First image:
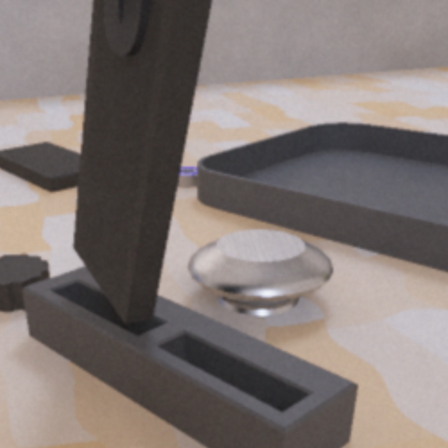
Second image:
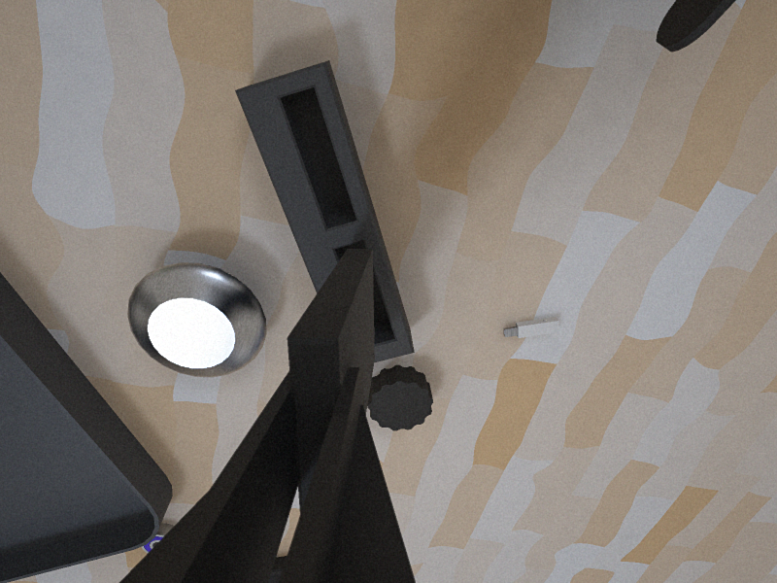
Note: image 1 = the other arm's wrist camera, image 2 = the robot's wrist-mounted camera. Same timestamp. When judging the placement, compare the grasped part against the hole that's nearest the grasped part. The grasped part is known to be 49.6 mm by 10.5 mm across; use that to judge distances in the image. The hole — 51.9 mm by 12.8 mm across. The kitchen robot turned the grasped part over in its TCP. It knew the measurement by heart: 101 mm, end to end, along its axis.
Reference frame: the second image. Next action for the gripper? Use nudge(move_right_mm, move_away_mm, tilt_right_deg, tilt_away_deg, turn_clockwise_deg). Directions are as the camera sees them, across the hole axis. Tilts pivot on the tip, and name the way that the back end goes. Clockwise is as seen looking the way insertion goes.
nudge(2.3, 0.8, 5, 13, -15)
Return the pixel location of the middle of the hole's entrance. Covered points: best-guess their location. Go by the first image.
(105, 304)
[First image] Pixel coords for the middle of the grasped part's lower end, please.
(110, 283)
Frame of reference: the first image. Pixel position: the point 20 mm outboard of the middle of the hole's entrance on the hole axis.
(101, 254)
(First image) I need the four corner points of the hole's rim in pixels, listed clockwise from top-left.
(51, 289), (77, 279), (165, 322), (137, 334)
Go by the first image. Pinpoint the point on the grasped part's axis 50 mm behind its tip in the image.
(127, 151)
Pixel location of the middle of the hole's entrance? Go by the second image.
(366, 297)
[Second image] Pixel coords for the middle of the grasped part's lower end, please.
(361, 305)
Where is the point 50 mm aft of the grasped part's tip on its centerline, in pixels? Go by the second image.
(347, 351)
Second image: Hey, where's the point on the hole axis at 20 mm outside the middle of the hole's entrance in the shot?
(367, 321)
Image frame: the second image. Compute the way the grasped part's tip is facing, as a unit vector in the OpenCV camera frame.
[0.04, -0.27, 0.96]
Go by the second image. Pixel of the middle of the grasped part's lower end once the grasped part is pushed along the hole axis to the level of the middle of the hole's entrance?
(361, 295)
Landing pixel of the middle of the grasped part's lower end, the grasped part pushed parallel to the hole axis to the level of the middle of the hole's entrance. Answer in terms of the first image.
(111, 304)
